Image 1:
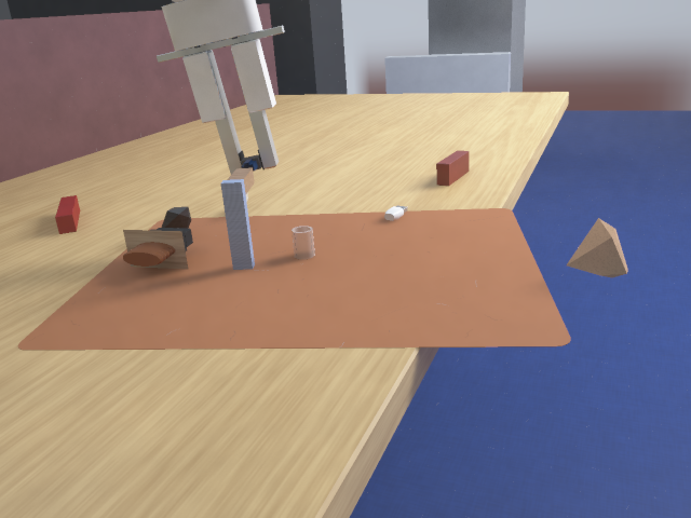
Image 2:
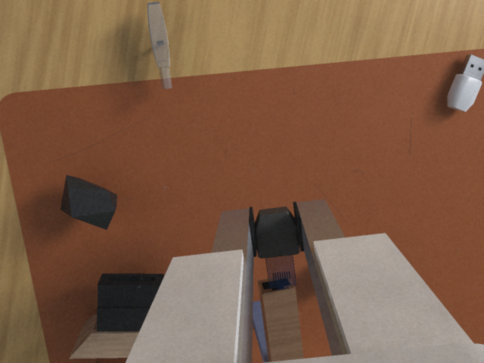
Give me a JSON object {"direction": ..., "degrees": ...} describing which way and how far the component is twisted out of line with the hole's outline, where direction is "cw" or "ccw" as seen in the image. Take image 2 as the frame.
{"direction": "cw", "degrees": 9}

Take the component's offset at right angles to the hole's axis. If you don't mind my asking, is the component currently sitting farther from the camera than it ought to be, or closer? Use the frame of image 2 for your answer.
closer

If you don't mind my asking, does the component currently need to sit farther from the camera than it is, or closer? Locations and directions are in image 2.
farther

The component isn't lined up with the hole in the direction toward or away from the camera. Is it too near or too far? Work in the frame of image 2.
Too near

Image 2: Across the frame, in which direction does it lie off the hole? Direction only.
right
